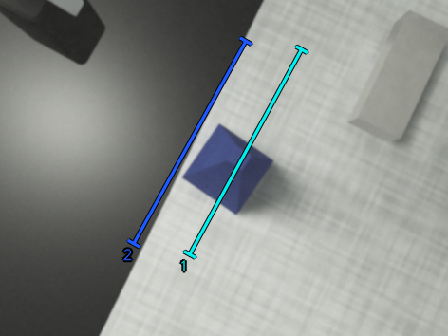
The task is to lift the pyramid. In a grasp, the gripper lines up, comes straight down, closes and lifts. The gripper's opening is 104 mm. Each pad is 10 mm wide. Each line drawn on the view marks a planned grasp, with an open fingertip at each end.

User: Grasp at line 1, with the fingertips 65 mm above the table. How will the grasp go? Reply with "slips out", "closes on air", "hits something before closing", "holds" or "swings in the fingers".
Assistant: holds
